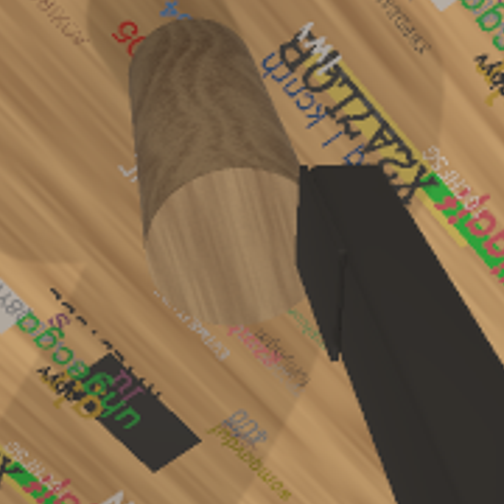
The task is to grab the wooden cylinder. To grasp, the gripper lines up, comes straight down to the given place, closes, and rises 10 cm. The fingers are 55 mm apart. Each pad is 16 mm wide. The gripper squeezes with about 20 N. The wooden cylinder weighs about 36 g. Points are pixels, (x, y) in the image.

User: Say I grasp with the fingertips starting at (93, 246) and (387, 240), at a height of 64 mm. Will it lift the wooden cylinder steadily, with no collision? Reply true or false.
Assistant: true
